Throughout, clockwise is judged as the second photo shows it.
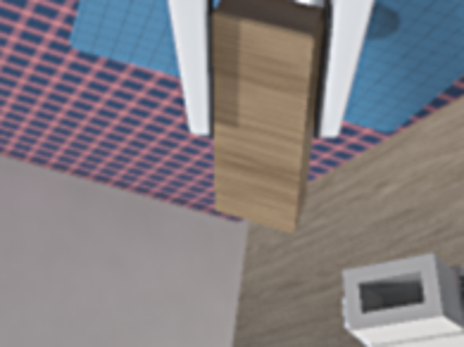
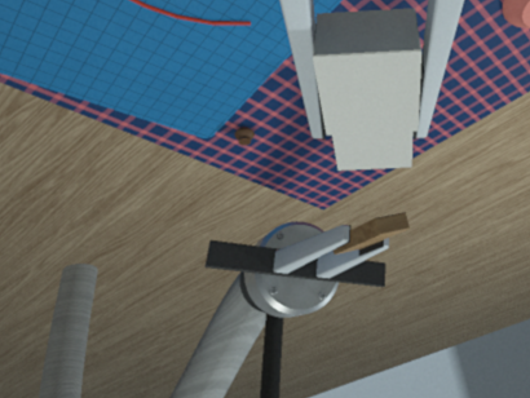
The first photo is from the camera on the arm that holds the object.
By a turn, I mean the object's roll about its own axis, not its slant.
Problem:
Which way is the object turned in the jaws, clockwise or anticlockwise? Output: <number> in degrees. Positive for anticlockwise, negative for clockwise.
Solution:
18
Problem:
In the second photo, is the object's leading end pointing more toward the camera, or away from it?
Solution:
toward
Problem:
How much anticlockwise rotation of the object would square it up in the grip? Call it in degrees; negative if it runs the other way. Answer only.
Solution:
-18
